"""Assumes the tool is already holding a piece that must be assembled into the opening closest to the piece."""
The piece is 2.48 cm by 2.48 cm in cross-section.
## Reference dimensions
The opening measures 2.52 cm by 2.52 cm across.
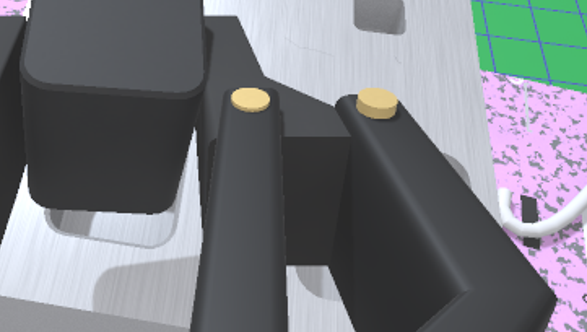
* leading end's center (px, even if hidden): [105, 149]
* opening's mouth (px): [118, 179]
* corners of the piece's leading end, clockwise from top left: [45, 92], [171, 101], [172, 214], [29, 206]
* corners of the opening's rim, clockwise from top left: [74, 119], [187, 135], [168, 247], [43, 227]
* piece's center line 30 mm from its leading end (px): [116, 34]
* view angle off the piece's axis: 33°
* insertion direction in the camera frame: [0.00, 0.59, 0.81]
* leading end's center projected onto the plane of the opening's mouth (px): [113, 202]
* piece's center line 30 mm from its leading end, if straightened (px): [89, 46]
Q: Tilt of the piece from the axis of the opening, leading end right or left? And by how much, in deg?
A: left, 8°
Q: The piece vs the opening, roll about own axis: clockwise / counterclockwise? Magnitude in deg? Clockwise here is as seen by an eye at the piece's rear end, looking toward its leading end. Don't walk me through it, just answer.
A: counterclockwise, 9°
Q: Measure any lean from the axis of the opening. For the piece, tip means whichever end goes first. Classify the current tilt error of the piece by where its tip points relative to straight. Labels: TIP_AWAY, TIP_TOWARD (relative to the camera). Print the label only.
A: TIP_TOWARD
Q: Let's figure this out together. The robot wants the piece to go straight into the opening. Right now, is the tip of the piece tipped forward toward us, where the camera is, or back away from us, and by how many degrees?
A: Forward toward us, 3 degrees.
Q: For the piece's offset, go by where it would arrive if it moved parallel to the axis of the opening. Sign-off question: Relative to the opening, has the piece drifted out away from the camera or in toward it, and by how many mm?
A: In toward the camera, 5.0 mm
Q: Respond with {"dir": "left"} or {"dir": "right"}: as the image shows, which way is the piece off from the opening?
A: {"dir": "left"}
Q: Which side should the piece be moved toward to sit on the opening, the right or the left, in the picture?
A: right
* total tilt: 9°
